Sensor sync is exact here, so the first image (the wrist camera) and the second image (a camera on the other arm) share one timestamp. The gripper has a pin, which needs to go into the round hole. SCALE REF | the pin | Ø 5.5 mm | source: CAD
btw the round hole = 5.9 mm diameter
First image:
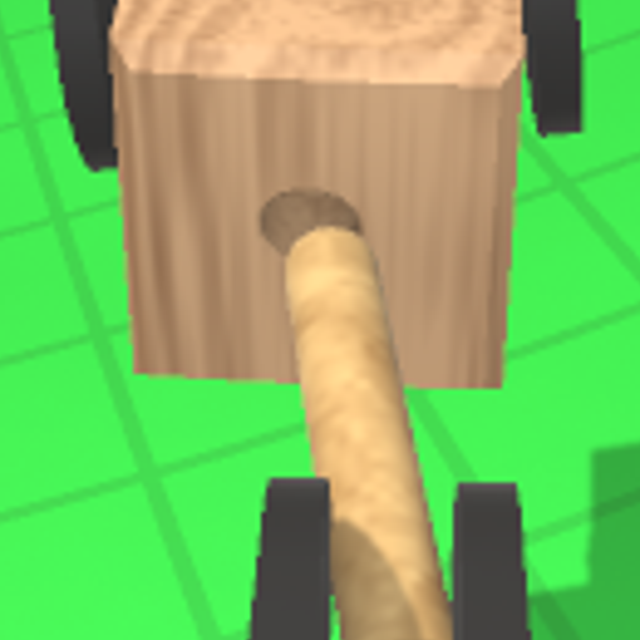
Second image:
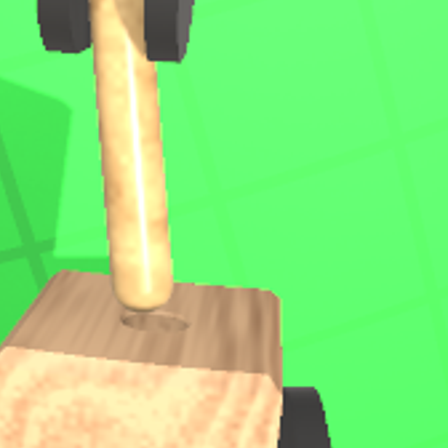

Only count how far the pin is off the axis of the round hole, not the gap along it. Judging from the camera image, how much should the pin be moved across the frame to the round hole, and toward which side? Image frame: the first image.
1.1 mm toward the left

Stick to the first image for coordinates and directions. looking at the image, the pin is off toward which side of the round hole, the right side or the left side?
the right side

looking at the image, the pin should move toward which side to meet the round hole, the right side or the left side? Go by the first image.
the left side

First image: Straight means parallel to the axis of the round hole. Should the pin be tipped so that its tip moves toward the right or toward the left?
Its tip should move toward the right.

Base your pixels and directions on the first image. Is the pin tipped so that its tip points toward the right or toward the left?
Its tip points toward the left.
